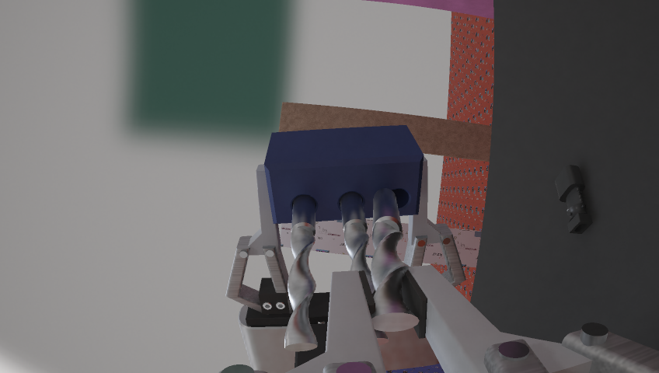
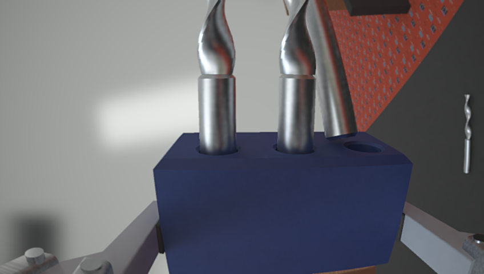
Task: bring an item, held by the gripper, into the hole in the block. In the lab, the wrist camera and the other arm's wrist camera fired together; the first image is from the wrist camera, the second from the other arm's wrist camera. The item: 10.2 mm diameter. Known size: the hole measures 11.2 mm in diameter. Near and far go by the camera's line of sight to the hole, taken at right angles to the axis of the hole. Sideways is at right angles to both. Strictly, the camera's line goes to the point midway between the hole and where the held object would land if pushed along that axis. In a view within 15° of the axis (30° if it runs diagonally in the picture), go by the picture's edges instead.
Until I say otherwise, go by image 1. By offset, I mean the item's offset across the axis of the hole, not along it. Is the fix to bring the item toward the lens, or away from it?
Away from the lens, 4.3 mm.
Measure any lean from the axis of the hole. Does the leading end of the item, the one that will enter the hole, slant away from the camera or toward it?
away
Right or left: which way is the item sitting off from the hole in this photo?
left
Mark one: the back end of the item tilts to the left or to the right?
left
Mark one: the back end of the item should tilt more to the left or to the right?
right
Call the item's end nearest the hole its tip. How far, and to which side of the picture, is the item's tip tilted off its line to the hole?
2° to the right
